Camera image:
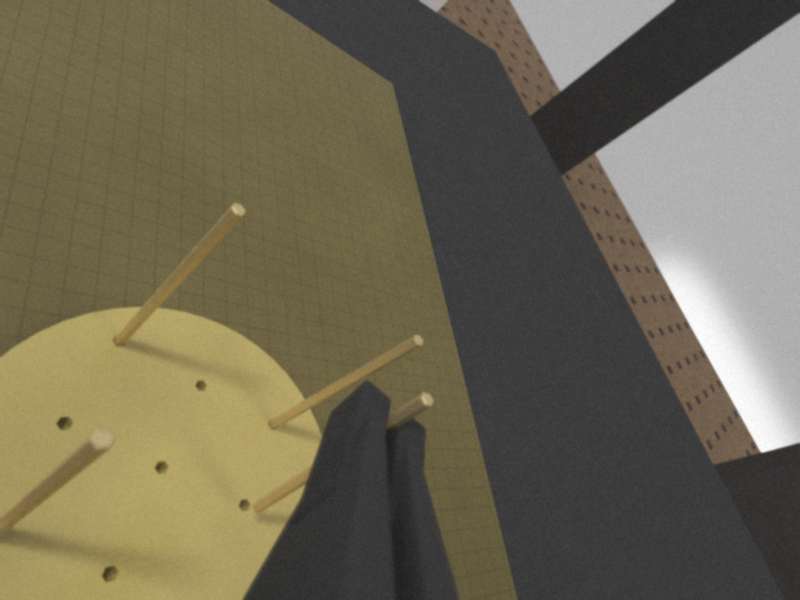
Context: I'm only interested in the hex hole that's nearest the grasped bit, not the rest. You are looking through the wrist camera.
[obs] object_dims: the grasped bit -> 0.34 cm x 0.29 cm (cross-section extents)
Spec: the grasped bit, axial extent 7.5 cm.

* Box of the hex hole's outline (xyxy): [239, 499, 250, 511]
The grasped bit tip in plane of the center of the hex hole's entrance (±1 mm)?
No
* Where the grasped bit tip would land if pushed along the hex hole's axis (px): (243, 513)
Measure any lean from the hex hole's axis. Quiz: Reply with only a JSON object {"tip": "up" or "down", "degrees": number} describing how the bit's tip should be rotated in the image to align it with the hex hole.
{"tip": "up", "degrees": 5}
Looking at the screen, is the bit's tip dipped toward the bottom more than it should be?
Yes
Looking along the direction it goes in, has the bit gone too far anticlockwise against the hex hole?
No
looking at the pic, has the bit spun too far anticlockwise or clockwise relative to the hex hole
clockwise
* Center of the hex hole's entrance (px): (244, 505)
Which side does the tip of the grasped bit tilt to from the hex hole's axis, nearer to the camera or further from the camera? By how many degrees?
Further, 1°
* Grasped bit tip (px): (257, 507)
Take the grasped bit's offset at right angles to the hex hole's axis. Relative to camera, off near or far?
Near
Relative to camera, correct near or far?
Far
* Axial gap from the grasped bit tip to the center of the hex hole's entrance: 8.1 mm
